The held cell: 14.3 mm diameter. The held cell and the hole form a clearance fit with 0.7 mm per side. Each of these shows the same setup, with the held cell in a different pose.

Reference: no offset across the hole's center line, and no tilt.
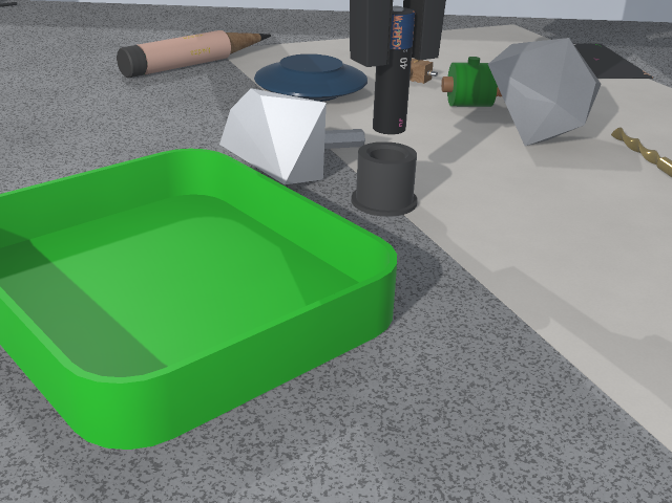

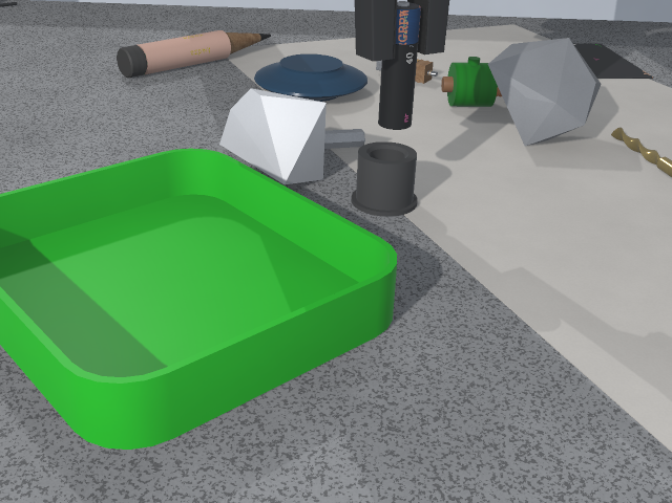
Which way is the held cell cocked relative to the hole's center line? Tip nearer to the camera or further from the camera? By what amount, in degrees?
0°

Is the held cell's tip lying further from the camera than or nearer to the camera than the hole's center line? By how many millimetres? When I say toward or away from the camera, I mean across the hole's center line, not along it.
1 mm further

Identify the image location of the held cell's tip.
(394, 124)

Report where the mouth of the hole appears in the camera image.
(387, 152)

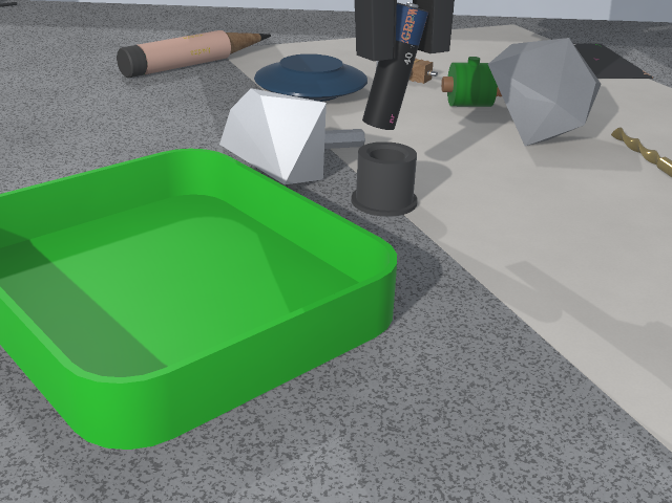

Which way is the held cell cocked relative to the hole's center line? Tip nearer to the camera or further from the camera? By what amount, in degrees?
10° nearer

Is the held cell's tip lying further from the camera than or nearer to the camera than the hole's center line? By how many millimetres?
2 mm nearer

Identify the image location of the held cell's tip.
(378, 125)

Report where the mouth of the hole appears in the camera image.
(387, 152)

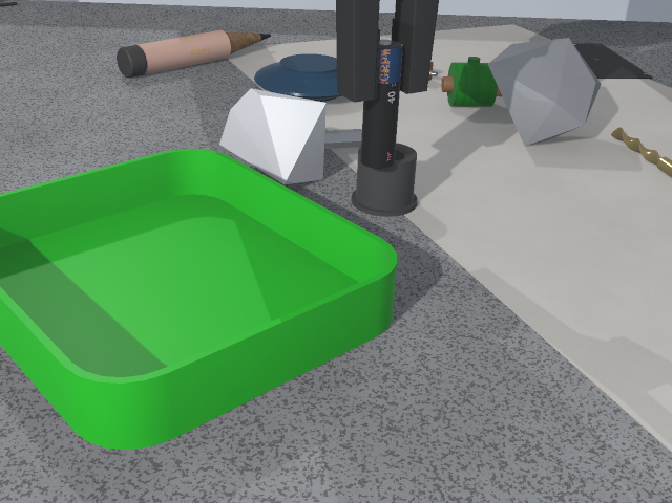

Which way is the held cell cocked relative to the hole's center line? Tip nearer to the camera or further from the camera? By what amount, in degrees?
0°

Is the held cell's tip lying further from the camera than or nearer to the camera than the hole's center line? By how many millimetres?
13 mm nearer

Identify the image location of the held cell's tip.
(377, 162)

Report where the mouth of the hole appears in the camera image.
(387, 152)

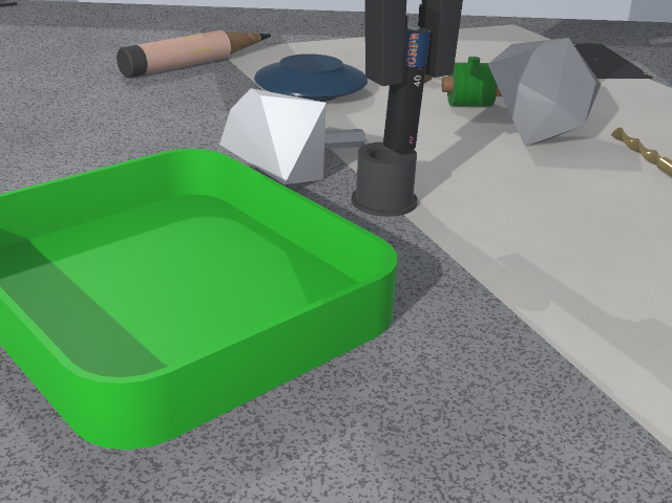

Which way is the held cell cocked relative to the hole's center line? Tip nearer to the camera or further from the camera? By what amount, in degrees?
3° nearer

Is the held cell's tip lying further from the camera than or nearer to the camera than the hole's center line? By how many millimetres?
1 mm further

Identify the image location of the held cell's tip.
(399, 145)

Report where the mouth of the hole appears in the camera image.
(387, 152)

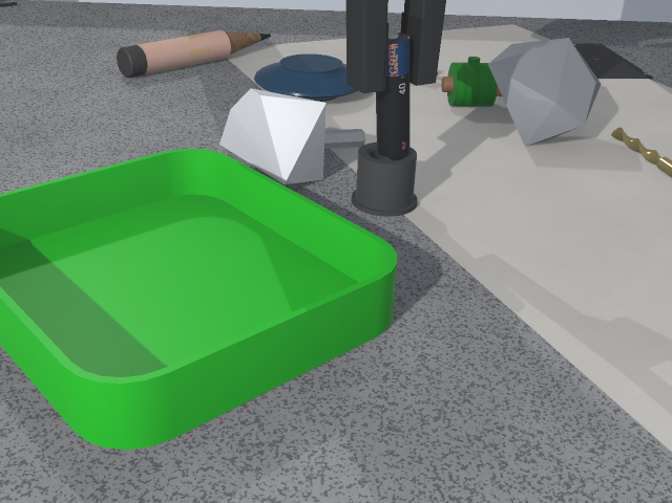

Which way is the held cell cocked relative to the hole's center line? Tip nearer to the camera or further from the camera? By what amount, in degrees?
3° further

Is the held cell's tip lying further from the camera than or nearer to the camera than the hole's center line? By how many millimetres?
0 mm

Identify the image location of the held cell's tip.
(393, 151)

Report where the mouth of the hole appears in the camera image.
(387, 152)

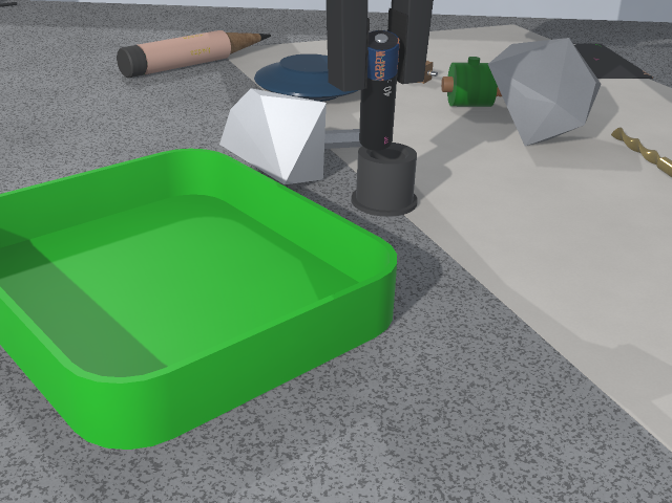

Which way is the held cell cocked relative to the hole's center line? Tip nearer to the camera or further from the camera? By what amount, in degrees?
19° further

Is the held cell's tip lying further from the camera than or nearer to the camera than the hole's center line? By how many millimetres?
2 mm nearer

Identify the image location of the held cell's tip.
(375, 140)

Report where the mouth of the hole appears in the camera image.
(387, 152)

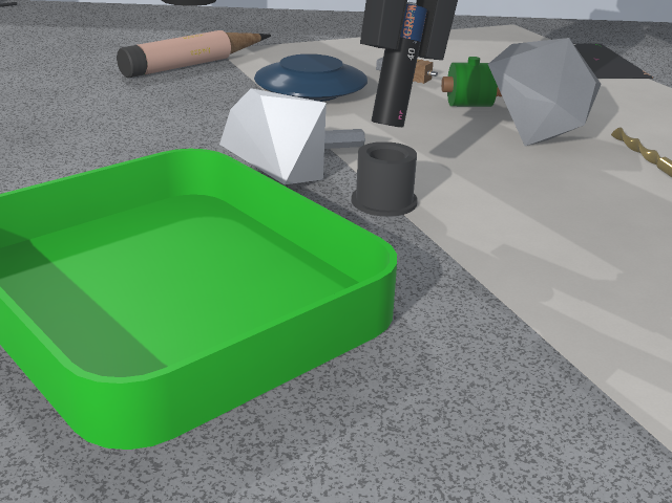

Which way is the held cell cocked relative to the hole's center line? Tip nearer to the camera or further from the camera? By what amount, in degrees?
18° nearer

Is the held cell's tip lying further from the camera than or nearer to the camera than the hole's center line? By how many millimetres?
2 mm further

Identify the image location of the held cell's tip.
(387, 124)

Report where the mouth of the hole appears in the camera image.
(387, 152)
